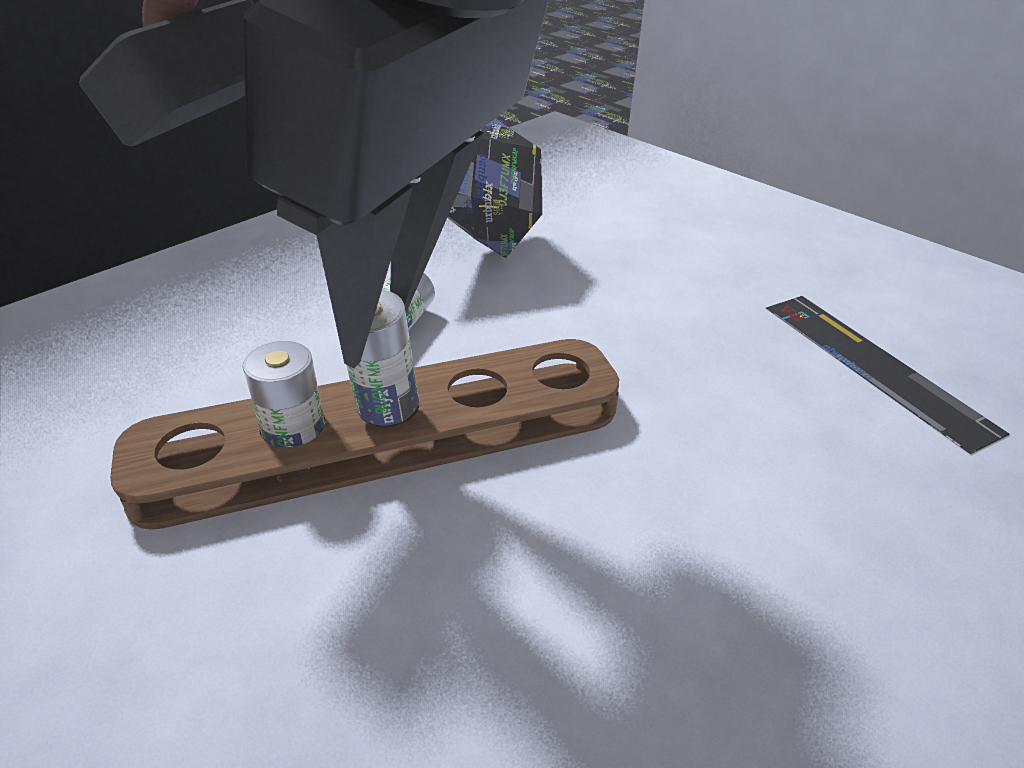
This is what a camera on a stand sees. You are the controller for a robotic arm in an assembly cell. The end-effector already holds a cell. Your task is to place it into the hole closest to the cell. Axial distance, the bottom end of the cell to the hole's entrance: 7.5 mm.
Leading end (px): (387, 403)
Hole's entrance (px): (388, 405)
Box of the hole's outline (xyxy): [356, 385, 419, 426]
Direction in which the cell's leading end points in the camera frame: [0.02, 0.71, 0.70]
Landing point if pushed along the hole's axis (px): (389, 416)
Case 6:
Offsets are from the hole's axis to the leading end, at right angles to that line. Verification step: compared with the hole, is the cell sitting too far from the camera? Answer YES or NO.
NO
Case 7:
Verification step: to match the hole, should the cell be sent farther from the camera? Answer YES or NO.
YES
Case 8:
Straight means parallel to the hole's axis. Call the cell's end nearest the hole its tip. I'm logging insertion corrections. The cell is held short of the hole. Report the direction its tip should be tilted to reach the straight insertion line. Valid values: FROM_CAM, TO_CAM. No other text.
TO_CAM
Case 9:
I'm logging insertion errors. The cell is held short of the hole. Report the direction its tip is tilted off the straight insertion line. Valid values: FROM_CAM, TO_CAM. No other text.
FROM_CAM
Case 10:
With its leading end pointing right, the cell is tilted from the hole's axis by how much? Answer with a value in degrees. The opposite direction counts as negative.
3
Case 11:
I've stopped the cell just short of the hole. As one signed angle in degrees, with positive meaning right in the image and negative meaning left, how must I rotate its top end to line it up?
3°
